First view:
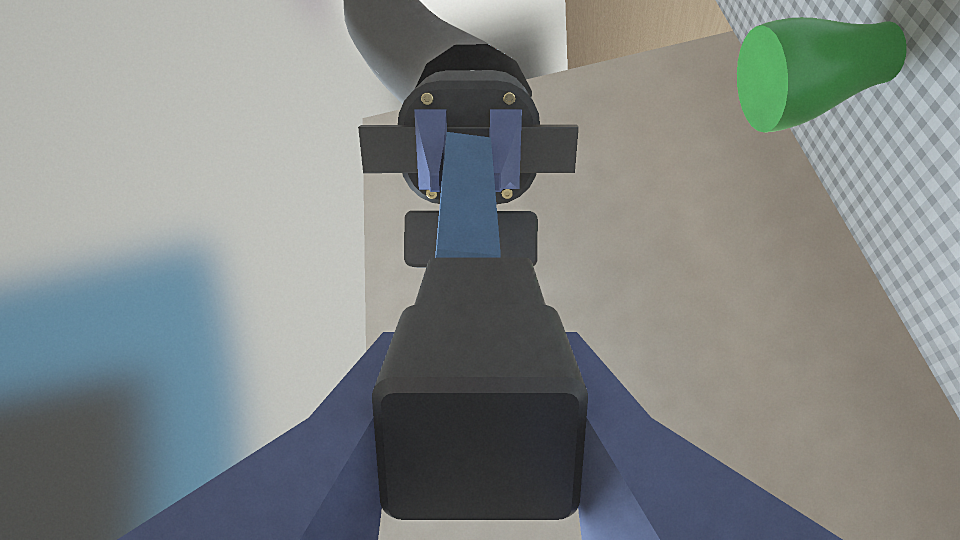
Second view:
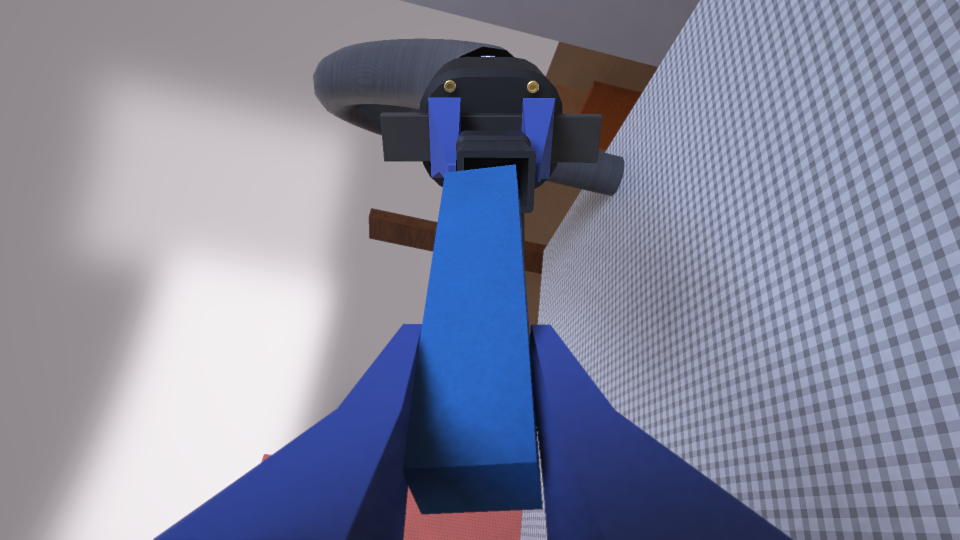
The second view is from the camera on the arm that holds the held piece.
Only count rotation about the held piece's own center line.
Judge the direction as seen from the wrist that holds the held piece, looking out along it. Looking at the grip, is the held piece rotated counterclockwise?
yes

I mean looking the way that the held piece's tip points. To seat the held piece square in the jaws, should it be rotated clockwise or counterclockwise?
clockwise

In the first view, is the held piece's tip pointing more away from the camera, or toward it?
toward

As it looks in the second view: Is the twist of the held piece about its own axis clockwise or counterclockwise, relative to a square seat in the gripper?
counterclockwise
